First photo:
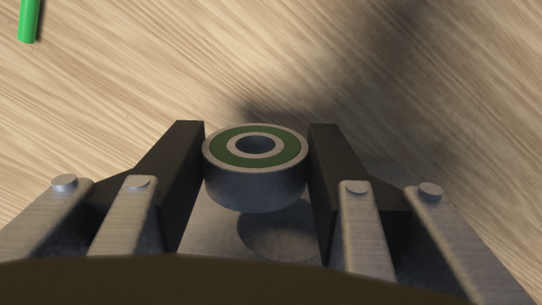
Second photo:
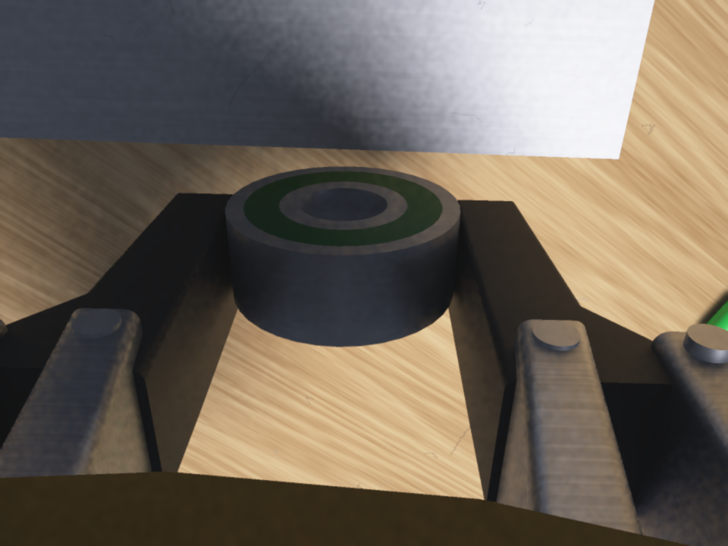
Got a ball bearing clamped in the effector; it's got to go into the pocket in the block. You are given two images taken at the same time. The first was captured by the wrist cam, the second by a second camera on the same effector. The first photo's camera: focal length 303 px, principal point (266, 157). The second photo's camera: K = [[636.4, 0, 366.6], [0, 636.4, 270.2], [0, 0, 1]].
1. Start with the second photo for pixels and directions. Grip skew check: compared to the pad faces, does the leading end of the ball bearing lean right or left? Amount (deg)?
0°
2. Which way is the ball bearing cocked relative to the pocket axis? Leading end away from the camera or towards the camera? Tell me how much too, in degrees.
1° away
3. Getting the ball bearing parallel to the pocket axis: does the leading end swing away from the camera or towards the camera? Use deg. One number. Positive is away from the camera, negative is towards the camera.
-1
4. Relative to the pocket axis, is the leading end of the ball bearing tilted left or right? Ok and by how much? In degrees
1° left
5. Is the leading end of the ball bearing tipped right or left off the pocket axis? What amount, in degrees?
1° left
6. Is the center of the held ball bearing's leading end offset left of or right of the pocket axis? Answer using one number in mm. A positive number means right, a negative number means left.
11.2
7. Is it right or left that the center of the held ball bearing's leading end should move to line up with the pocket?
Left
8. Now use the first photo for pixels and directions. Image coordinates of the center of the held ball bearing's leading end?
(255, 180)
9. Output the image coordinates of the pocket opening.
(284, 223)
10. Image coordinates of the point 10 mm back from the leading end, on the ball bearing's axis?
(255, 155)
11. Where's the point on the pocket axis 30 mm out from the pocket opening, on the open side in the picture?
(290, 152)
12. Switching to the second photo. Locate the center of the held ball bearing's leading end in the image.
(343, 203)
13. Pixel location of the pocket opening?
(261, 76)
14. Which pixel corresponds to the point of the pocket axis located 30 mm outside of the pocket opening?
(270, 273)
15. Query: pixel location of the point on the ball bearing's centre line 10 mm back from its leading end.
(343, 263)
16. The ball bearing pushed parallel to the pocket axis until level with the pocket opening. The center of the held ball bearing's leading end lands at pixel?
(345, 77)
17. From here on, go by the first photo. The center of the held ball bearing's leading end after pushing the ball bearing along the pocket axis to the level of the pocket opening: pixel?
(255, 221)
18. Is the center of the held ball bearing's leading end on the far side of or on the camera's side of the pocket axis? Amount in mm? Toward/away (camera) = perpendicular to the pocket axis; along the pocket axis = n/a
0.7 mm to the far side
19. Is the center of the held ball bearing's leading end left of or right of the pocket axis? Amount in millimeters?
11.2 mm left
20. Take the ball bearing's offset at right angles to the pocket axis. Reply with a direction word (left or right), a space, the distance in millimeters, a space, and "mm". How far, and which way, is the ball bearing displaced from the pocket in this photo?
left 11.2 mm
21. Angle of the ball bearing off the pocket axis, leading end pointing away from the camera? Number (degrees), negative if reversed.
0
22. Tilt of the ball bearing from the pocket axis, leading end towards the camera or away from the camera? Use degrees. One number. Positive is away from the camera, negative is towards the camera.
0
